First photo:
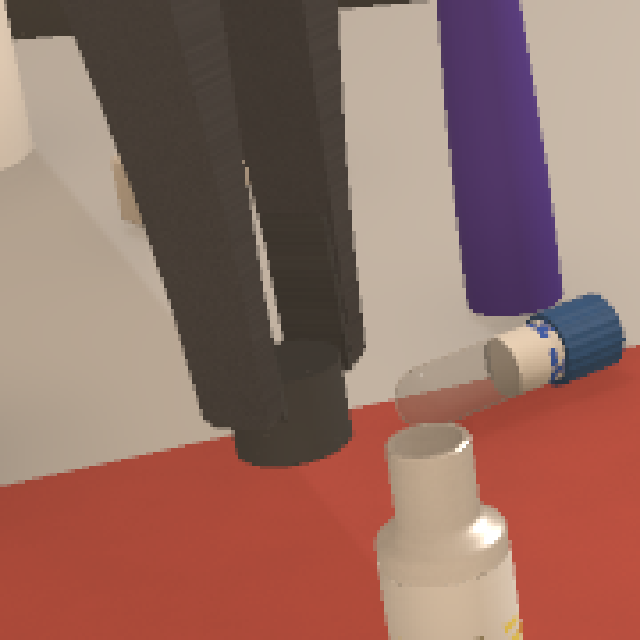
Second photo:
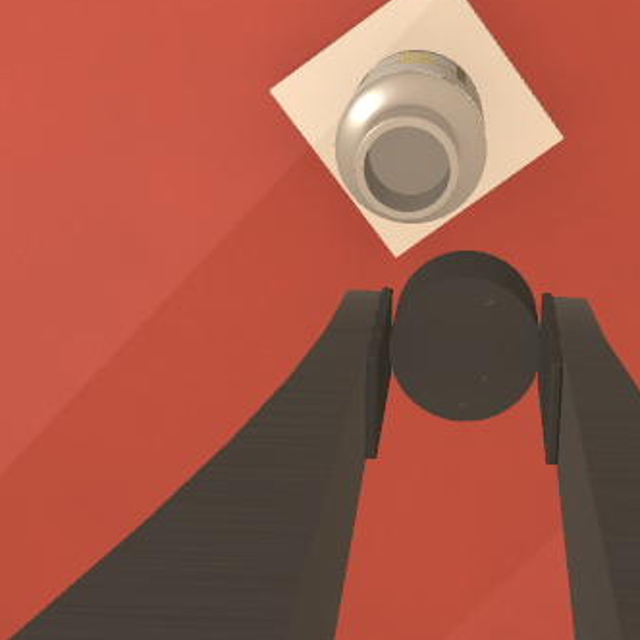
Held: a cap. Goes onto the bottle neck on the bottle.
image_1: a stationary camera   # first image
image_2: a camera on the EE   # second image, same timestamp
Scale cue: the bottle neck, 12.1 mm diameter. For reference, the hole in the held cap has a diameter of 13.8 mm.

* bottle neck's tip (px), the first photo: (427, 440)
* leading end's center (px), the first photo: (295, 443)
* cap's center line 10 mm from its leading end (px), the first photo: (283, 377)
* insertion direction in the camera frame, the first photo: [0.09, 0.93, 0.35]
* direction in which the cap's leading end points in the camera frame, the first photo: [0.10, 0.94, 0.32]
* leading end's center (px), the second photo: (466, 318)
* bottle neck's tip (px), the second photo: (407, 169)
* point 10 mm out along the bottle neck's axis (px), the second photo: (404, 185)
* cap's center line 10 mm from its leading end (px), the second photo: (465, 344)
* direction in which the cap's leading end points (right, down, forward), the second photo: [-0.01, -0.26, 0.96]
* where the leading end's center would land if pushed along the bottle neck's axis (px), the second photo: (466, 314)
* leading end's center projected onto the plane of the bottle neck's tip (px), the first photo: (296, 452)
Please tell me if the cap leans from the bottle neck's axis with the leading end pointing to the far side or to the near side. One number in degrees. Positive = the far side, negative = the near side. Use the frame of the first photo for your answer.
-2
